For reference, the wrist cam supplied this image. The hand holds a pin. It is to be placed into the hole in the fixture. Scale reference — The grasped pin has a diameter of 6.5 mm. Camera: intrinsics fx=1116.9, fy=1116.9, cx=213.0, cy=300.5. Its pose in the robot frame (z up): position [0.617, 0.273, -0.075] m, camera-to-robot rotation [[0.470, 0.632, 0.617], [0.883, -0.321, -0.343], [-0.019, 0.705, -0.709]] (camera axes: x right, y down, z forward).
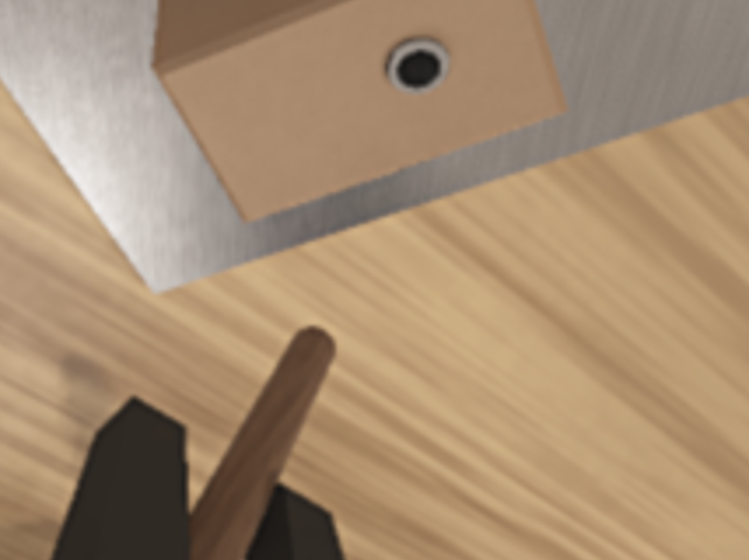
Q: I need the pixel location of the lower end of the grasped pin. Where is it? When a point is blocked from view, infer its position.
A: (313, 347)
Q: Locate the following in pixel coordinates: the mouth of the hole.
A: (418, 69)
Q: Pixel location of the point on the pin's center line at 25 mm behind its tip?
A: (276, 418)
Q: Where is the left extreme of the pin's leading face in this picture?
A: (290, 349)
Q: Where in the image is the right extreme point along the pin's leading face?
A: (336, 346)
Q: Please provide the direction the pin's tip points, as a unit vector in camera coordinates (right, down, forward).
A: [0.26, -0.30, 0.92]
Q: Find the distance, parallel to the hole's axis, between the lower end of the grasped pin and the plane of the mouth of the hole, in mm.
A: 34.5 mm
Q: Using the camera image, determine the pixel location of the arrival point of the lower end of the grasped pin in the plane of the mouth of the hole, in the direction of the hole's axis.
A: (303, 191)
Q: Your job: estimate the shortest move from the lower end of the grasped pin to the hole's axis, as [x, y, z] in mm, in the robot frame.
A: [-13.3, 24.7, 0.0]
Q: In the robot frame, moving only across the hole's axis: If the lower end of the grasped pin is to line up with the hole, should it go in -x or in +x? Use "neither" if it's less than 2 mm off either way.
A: -x
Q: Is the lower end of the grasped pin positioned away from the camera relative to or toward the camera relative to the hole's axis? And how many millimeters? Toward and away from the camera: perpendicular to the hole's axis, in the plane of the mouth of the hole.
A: 20.0 mm away
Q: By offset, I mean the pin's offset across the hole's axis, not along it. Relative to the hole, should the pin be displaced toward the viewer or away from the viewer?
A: Toward the viewer
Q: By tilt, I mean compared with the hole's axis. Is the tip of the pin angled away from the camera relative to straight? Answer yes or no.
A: yes
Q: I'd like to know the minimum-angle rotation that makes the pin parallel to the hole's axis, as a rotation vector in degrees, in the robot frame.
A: [-1, 30, 0]
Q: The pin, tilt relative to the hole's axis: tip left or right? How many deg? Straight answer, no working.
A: 9.0° right
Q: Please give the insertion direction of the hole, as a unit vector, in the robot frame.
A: [0.00, 0.00, -1.00]
